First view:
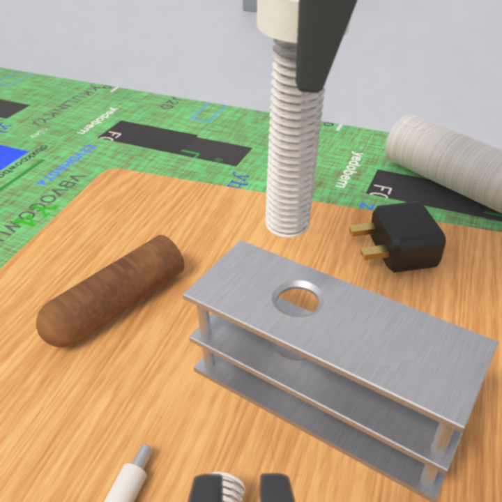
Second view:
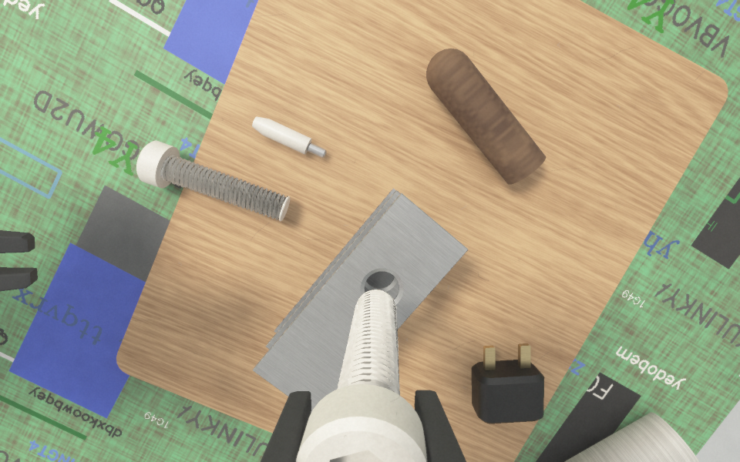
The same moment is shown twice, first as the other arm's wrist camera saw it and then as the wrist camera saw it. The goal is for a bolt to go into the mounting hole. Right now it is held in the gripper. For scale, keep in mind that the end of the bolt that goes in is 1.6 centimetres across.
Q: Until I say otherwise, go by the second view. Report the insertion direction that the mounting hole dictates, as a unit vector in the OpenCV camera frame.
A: [-0.02, -0.16, 0.99]
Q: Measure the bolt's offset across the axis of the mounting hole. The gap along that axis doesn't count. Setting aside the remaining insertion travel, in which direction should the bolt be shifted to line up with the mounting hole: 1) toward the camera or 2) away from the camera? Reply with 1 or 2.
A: 2
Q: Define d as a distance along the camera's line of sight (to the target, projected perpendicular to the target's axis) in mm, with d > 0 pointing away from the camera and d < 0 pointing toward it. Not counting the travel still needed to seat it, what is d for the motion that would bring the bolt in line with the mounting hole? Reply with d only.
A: 6.3
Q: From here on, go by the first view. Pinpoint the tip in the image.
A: (287, 224)
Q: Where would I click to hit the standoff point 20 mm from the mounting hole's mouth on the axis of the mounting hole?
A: (299, 261)
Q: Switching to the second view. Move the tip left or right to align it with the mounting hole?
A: right
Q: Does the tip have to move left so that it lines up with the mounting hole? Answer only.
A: no
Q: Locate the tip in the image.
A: (376, 308)
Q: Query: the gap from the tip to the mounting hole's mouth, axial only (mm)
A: 42.1
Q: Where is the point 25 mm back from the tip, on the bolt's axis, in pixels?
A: (373, 337)
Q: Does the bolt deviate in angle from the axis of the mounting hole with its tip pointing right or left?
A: right
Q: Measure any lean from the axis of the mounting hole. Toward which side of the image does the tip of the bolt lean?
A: Right
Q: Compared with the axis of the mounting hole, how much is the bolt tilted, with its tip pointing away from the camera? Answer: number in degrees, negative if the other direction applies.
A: -1
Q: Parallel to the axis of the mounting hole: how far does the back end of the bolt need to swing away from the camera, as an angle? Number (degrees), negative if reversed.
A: -1
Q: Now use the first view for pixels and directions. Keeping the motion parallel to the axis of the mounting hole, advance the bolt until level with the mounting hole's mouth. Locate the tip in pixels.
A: (285, 307)
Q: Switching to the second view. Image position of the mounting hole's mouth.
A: (381, 289)
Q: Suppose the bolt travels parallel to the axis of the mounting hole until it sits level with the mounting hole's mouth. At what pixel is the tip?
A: (373, 277)
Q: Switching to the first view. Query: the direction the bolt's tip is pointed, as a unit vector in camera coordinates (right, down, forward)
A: [-0.01, 0.73, 0.68]
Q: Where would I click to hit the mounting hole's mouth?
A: (297, 298)
